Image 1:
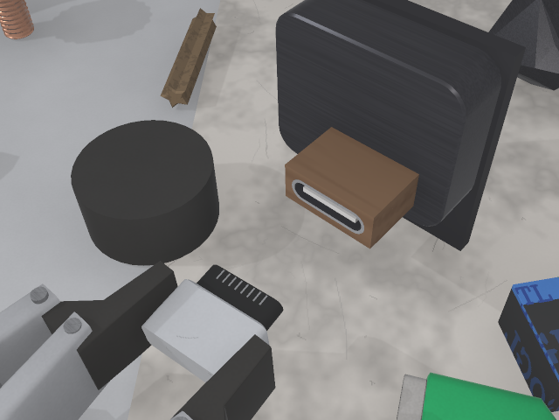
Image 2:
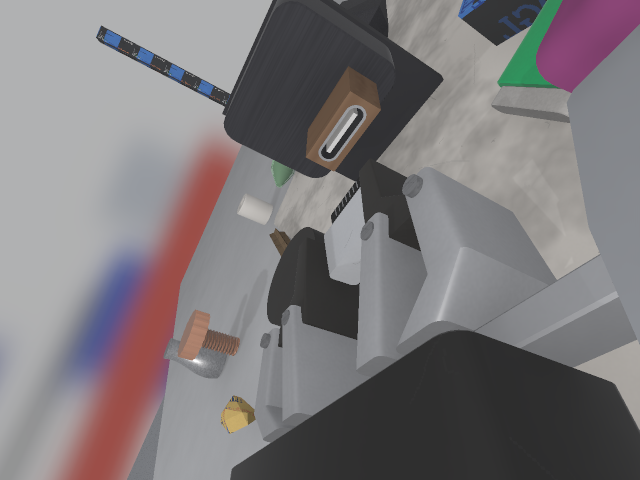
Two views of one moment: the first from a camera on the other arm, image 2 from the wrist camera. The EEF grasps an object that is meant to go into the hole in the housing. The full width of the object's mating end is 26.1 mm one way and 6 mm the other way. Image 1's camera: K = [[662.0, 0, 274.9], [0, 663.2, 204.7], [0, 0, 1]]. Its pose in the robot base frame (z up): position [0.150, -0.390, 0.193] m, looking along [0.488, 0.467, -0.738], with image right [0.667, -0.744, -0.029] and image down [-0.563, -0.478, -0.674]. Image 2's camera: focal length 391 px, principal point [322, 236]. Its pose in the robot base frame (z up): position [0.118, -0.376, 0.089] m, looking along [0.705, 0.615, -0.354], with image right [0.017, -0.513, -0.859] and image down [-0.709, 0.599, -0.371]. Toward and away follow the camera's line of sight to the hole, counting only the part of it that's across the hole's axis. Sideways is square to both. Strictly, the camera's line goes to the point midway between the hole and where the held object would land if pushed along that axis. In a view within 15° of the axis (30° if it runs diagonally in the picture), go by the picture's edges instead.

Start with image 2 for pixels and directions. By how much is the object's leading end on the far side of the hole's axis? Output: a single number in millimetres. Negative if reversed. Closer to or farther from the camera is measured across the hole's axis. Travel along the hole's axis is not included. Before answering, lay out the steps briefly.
Image 2: leading end at [354, 195], hole at [341, 134]
Image 1: leading end at [247, 287], hole at [326, 206]
Let g be the gap along the axis, d the offset away from image 2's camera, and s the offset to the right in image 2
s ≈ 3.6 mm
In image 2 it looks 20.8 mm out along the axis: 0.51 g + 0.86 d - 0.02 s = 20.8
In image 1 it looks 32.7 mm out along the axis: 0.84 g + 0.49 d + 0.23 s = 32.7
Solving: g = 36.4 mm, d = 2.7 mm
Final answer: 2.7
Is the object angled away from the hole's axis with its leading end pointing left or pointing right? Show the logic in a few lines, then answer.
Leading end at [354, 195]
10 mm back along its center line: [358, 213]
If it were straight, that would be at [355, 214]
The difference has a component of 3.4 px right
At about 3.03 px/mm, that's 3.4 / 3.03 = 1.1 mm
Its rear end leans asin(1.1 / 10) = 6° that way, so its leading end points left
Final answer: left
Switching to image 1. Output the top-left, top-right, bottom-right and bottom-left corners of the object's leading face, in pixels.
[212, 261], [282, 302], [283, 313], [215, 272]
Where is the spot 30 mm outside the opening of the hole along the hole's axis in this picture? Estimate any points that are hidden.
[261, 264]
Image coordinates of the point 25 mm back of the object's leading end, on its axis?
[191, 352]
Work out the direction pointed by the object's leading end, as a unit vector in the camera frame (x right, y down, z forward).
[0.59, -0.65, 0.48]
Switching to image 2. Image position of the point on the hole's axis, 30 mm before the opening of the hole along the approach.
[342, 179]
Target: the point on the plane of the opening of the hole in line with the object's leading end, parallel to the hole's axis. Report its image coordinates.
[350, 140]
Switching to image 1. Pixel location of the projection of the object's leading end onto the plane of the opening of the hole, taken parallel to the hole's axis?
[326, 215]
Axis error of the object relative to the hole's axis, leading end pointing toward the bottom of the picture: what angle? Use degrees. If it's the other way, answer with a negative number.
-7
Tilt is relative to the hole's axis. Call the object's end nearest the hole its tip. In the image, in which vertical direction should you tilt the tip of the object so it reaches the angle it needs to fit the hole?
Down
